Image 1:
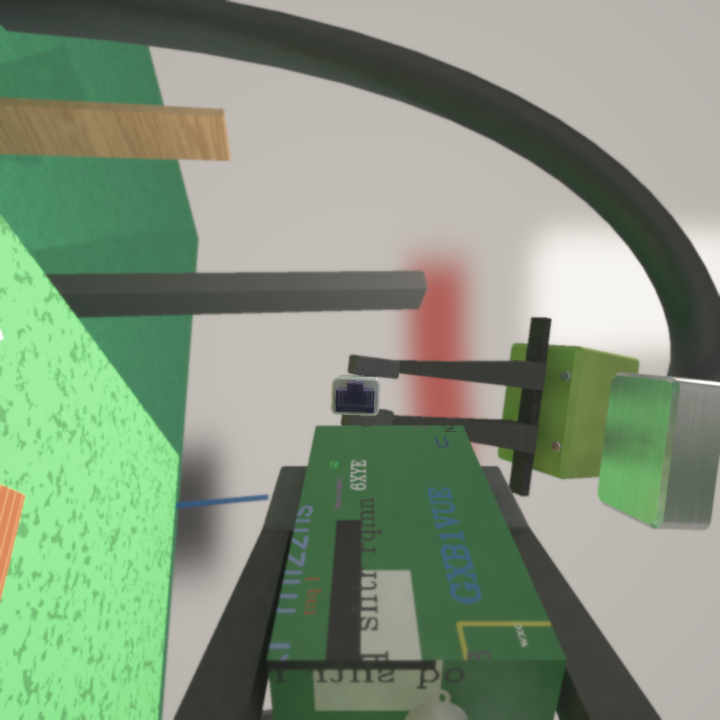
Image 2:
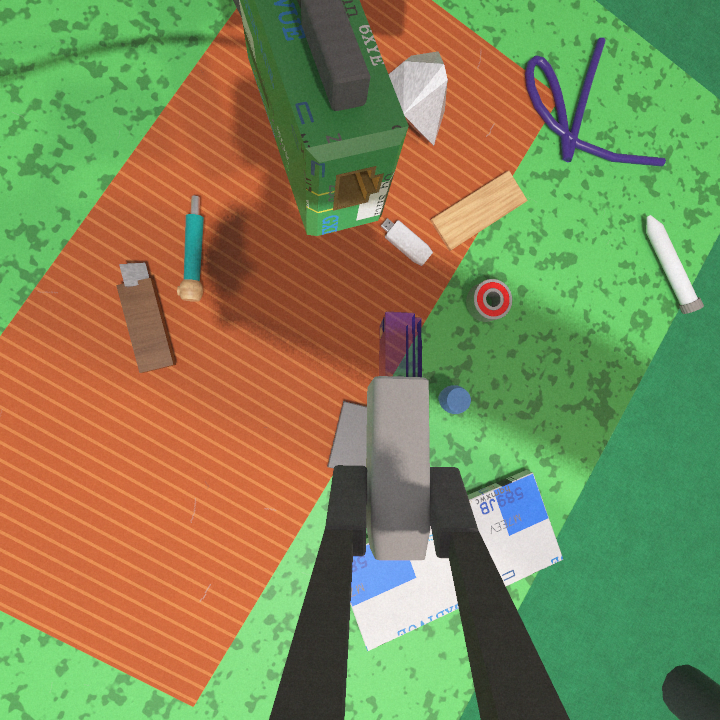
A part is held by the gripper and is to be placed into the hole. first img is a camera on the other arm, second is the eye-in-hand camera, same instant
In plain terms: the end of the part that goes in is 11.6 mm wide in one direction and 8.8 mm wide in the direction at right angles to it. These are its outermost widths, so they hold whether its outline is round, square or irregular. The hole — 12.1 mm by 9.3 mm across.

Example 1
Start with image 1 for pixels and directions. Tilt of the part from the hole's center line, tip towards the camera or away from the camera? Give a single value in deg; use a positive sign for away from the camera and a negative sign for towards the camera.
-19

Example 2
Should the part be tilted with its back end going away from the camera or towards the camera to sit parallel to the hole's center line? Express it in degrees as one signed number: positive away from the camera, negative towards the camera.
-19

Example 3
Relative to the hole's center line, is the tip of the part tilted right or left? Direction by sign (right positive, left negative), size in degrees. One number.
1

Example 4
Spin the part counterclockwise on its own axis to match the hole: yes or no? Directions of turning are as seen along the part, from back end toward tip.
No

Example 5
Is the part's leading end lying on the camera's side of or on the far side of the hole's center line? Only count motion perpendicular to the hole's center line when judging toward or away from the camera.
Camera's side

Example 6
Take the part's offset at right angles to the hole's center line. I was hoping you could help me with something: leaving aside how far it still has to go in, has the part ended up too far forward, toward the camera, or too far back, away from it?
forward
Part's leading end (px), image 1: x=354, y=401
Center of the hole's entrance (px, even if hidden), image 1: x=399, y=460
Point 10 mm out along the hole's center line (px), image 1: x=396, y=439
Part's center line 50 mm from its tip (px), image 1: x=356, y=389
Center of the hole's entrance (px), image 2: x=353, y=189
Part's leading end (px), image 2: x=396, y=319
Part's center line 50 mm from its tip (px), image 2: x=396, y=544
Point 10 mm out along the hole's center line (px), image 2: x=367, y=229
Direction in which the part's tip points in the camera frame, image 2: [0.02, -0.98, 0.20]
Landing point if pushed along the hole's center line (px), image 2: x=358, y=213
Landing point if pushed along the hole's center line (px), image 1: x=352, y=451
